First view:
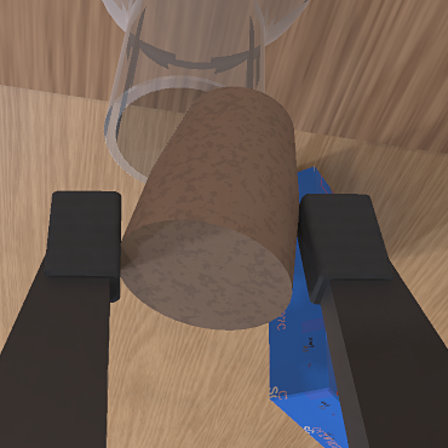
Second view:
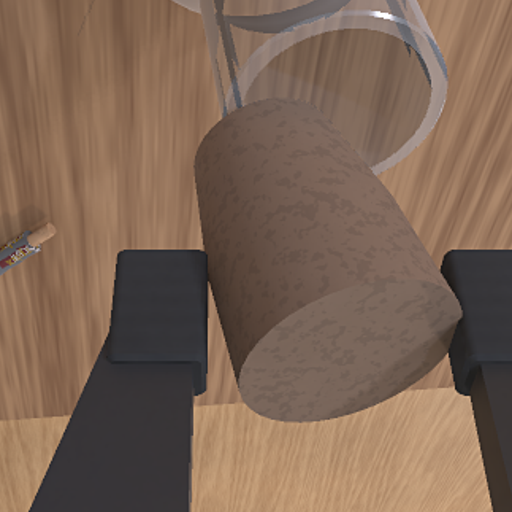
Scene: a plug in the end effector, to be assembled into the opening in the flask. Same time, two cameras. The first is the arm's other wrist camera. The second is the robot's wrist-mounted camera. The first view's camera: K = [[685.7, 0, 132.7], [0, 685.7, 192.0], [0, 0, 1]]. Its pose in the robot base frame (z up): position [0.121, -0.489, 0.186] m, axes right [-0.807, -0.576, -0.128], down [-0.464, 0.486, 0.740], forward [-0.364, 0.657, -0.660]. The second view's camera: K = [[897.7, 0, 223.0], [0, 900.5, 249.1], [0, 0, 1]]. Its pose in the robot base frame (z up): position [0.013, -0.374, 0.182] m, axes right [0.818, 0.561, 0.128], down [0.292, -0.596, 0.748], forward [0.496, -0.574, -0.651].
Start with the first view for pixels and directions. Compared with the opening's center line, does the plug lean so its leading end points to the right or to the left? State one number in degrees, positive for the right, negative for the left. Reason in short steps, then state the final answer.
Leading end at (238, 130)
30 mm back along its center line: (203, 271)
If it were straight, that would be at (233, 277)
The difference has a component of 30.0 px to the left
At about 7.28 px/mm, that's 30.0 / 7.28 = 4.1 mm
Its back end leans asin(4.1 / 30) = 8° that way, so its leading end points to the right
So: 8

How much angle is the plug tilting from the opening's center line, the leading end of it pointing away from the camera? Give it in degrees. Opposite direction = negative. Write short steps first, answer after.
If it were straight, the plug would be seen about 43° from end-on
It's seen about 42° from end-on
Its back end leans 43 - 42 = 1° nearer to the camera, so its leading end points further from the camera
So: 1

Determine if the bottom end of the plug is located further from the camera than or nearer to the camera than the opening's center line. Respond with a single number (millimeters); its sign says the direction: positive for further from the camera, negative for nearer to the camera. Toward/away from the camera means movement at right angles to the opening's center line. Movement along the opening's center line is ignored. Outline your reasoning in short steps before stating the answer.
The first view: leading end at (238, 130), opening at (182, 140)
The second view: leading end at (263, 155), opening at (336, 110)
Let g be the gap along the axis, d the offset away from the first view's camera, and s the offset to the right in the first view
s ≈ 9.3 mm
In the first view it looks -2.8 mm out along the axis: 0.69 g + 0.72 d - 0.04 s = -2.8
In the second view it looks 2.4 mm out along the axis: 0.68 g - 0.71 d - 0.21 s = 2.4
Solving: g = 1.4 mm, d = -4.8 mm
So: -4.8
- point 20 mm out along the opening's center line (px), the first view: (172, 229)
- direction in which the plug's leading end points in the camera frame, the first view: [0.26, -0.72, 0.65]
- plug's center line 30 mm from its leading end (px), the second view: (347, 346)
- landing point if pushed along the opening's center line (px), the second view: (261, 147)
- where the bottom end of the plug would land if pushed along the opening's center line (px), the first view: (239, 124)

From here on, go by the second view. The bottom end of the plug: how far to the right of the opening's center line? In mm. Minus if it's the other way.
-10.1

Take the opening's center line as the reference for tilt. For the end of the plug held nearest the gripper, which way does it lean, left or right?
right

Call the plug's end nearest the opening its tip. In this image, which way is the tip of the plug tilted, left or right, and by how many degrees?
Left, 8 degrees
